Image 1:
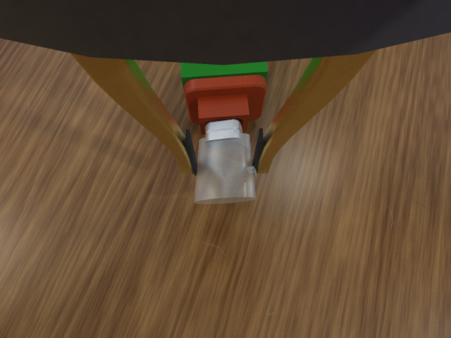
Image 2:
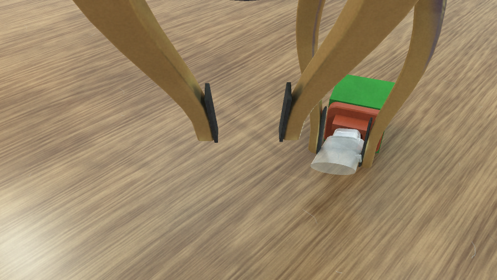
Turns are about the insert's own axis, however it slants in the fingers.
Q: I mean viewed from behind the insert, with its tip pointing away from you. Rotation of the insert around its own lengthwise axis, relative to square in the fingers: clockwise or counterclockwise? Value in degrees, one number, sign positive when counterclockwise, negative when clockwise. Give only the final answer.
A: 13
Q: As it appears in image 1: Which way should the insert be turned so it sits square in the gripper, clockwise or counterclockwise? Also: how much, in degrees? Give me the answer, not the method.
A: 13° clockwise
